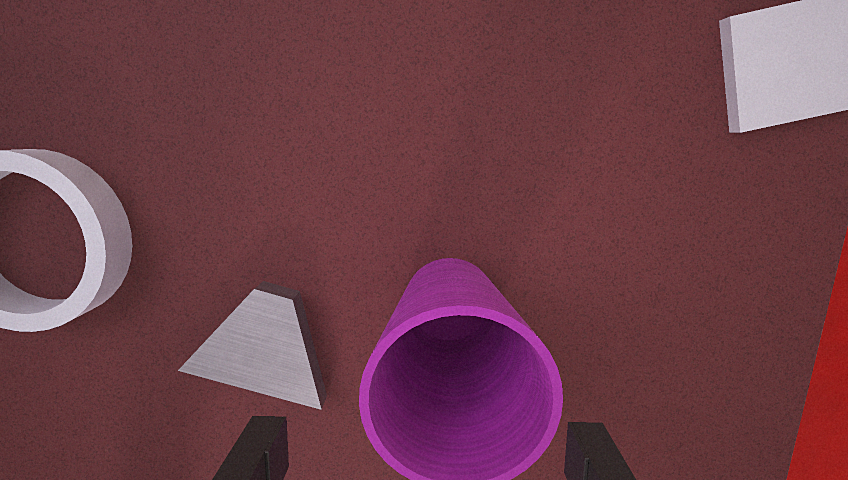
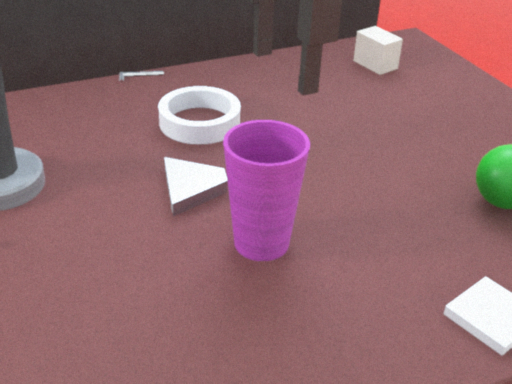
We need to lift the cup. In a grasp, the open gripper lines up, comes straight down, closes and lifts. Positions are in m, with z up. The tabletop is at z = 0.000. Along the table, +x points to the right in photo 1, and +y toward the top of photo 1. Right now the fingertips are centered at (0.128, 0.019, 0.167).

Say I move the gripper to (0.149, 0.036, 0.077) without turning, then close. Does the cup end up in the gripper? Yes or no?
No
